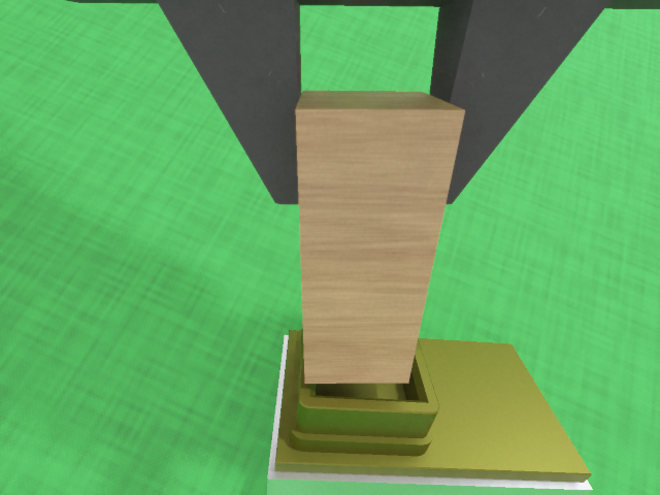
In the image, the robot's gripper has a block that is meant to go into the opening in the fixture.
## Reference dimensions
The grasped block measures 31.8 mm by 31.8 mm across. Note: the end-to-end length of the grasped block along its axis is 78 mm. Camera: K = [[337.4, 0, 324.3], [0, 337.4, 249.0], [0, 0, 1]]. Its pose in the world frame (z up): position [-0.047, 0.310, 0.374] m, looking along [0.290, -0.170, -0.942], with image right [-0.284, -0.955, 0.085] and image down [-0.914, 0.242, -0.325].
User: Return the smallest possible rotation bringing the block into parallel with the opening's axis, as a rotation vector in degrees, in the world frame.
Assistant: [3, -3, -3]
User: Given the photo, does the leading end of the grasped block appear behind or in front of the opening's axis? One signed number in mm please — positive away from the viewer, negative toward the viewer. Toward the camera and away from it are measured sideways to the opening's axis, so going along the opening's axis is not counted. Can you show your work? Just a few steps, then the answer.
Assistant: Leading end at [352, 344], opening at [363, 351]
Gap along the axis ≈ 3.7 mm
Pushed straight in, it lands at [351, 351]
Its miss has a component of 2.5 px toward the viewer
Scale that way ≈ 2.19 px/mm
Offset = 2.5 / 2.19 = 1.1 mm
=> -1.1
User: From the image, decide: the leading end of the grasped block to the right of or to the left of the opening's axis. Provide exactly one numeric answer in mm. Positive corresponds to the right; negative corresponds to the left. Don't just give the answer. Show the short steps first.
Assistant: Leading end at [352, 344], opening at [363, 351]
Gap along the axis ≈ 3.7 mm
Pushed straight in, it lands at [351, 351]
Its miss has a component of 12.3 px to the left
Scale that way ≈ 2.87 px/mm
Offset = 12.3 / 2.87 = 4.3 mm
=> -4.3
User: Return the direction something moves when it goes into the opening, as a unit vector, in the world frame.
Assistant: [-0.58, 0.21, -0.79]
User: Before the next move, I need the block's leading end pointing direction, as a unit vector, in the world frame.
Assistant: [-0.63, 0.13, -0.76]
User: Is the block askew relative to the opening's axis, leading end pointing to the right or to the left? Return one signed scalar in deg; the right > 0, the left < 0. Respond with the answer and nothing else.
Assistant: 6
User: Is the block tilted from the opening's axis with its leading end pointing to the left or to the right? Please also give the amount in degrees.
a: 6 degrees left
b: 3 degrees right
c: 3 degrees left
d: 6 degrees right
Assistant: d
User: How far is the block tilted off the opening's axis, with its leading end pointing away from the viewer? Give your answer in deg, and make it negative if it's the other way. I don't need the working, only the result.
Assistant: -1
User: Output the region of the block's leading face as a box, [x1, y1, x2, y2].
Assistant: [304, 312, 408, 383]
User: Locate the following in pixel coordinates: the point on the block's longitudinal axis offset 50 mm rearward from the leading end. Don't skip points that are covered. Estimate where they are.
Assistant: [361, 211]
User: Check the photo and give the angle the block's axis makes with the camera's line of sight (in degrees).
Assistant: 44 degrees
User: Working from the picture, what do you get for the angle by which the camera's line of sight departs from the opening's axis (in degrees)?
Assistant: 42 degrees
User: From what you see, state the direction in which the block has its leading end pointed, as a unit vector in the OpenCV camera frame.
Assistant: [-0.01, 0.86, 0.51]
